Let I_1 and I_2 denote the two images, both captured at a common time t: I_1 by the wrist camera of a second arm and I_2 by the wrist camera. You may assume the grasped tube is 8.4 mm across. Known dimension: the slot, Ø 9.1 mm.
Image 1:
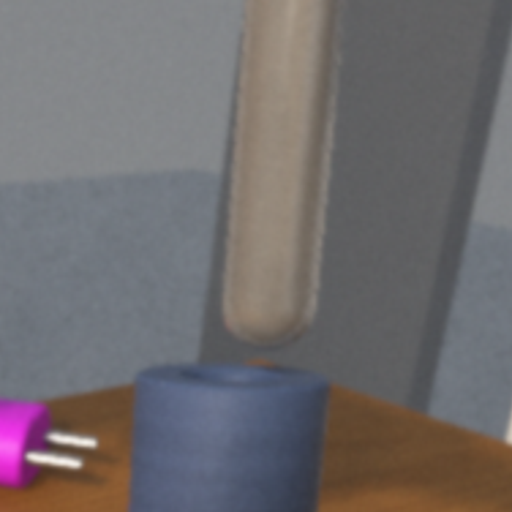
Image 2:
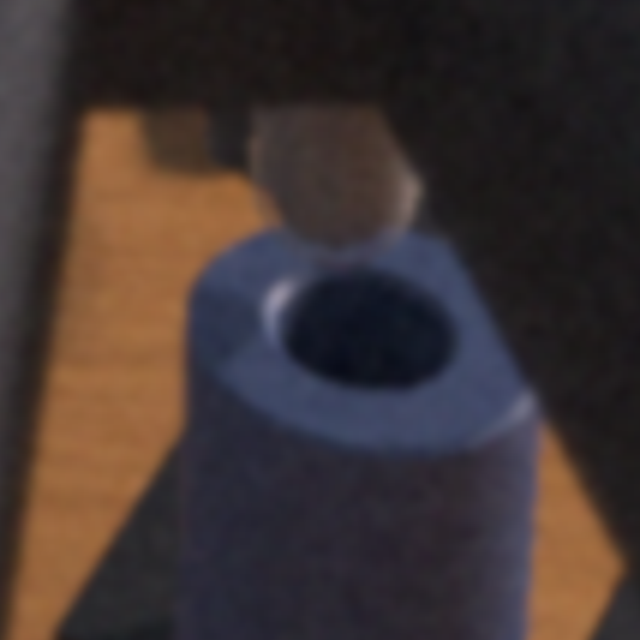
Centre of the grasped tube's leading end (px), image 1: [264, 349]
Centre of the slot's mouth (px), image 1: [231, 374]
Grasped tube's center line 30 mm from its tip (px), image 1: [294, 6]
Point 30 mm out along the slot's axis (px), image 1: [258, 40]
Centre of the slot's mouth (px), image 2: [362, 326]
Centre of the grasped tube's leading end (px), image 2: [329, 250]
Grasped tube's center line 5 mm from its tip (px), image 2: [332, 168]
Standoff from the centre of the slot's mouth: 3 mm
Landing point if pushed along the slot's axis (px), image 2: [327, 292]
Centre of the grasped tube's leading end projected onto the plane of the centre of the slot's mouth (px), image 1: [262, 376]
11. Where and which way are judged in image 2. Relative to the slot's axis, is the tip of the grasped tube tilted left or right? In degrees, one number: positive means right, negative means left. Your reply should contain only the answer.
0
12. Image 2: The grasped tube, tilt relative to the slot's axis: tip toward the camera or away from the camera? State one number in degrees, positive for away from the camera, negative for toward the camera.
0
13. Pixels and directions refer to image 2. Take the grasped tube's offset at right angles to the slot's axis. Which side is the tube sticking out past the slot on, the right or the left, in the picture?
left
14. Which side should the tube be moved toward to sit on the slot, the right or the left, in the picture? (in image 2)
right
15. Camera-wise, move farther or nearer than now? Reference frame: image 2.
Nearer
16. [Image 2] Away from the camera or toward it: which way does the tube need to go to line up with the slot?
toward
